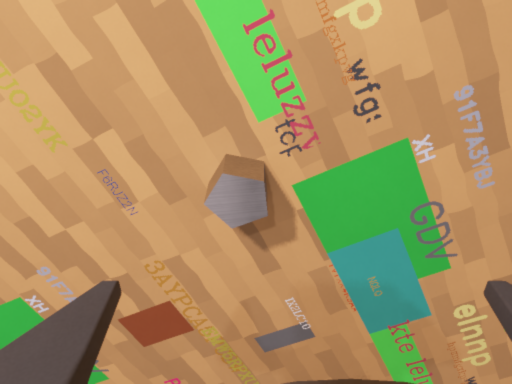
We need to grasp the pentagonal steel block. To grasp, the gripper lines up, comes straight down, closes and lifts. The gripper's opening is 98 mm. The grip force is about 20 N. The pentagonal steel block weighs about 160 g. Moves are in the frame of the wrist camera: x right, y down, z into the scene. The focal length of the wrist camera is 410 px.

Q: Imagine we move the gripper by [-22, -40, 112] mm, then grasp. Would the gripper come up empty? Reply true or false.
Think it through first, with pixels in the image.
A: Open fingertips: [147, 165] and [328, 164]
Their height above the table: 15 mm
Way in: clear.
The fingers overlap it by 9 mm from their tips.
They only catch its edge, so the first finger pushes it aside.
Answer: true
